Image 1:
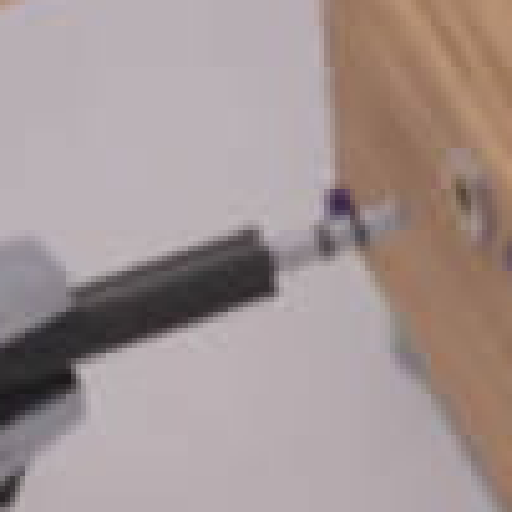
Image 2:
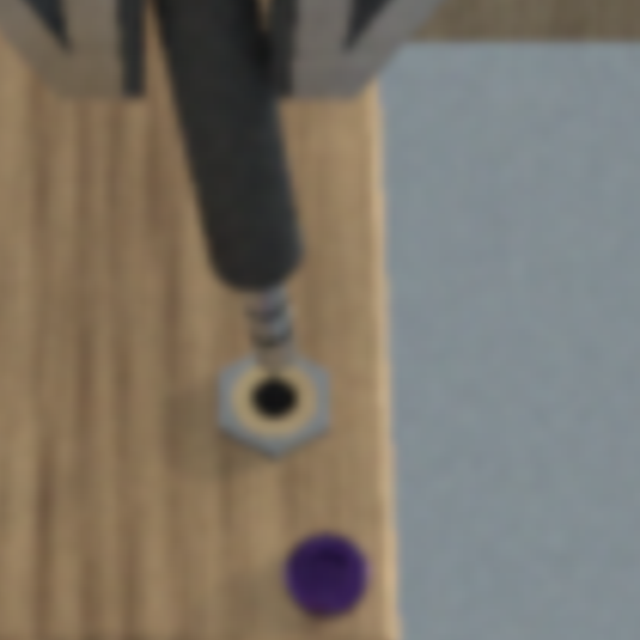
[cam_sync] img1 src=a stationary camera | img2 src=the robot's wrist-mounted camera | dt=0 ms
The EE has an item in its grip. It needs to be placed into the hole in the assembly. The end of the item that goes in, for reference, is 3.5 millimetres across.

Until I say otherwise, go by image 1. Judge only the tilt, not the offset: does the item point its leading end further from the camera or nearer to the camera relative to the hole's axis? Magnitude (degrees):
Nearer, 9°
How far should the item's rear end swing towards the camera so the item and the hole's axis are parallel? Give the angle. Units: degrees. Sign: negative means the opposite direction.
+9
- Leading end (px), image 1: (402, 214)
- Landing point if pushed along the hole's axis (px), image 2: (275, 396)
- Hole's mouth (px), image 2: (274, 398)
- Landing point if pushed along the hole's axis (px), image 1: (463, 194)
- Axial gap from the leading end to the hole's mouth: 6.5 mm
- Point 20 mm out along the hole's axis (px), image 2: (277, 274)
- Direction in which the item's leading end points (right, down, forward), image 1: [0.94, -0.31, 0.13]
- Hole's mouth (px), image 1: (463, 196)
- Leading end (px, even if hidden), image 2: (276, 358)
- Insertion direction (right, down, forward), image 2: [0.01, 0.53, 0.85]
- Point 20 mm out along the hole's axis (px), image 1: (276, 258)
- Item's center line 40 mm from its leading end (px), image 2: (210, 22)
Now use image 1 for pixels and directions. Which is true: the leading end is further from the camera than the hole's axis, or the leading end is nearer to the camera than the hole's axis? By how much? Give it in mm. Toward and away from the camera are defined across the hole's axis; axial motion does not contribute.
0.0 mm
